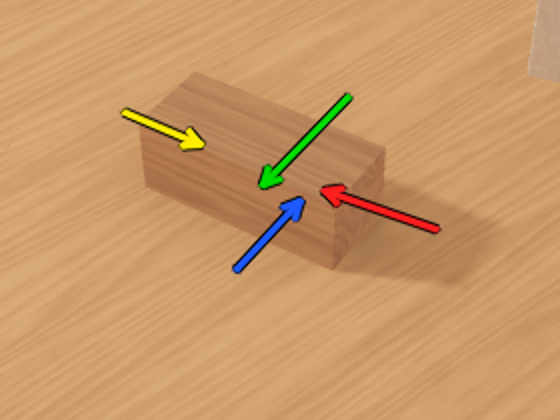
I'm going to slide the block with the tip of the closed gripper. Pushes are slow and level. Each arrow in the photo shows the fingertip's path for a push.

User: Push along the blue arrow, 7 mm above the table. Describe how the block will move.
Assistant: It slides, and turns counterclockwise by about 35° (seen from above).
